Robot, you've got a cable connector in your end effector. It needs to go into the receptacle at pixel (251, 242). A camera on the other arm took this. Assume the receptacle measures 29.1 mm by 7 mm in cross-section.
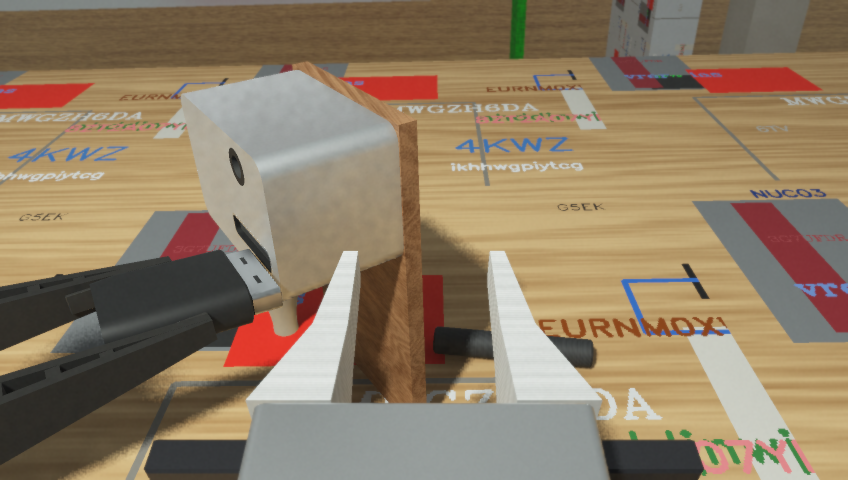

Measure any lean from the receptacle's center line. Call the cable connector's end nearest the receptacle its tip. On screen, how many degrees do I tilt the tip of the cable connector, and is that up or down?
4.6°, up
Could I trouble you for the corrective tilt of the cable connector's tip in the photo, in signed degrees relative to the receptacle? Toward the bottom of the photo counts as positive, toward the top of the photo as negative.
-4.6°
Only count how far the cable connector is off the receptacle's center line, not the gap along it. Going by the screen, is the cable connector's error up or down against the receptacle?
The error is down on the screen.
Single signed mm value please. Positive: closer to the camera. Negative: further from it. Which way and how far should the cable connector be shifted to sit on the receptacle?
-12.9
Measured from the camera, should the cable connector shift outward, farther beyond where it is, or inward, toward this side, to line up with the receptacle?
Outward
